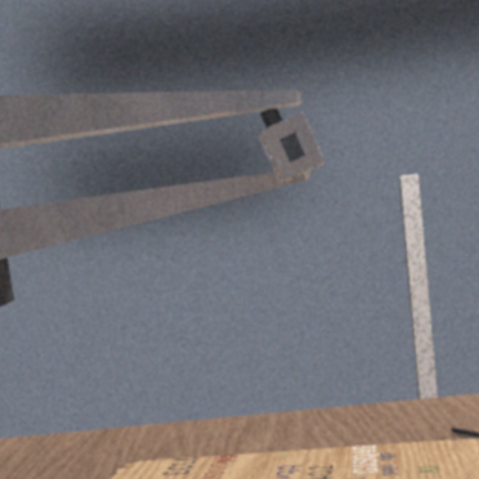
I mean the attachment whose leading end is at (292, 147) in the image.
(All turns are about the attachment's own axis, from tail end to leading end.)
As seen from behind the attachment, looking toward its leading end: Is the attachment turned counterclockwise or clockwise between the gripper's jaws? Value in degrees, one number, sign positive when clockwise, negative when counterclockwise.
18

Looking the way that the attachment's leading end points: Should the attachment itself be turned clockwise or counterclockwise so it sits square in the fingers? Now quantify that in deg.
18 deg counterclockwise

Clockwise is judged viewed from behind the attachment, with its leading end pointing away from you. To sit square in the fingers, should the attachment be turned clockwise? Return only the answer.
No
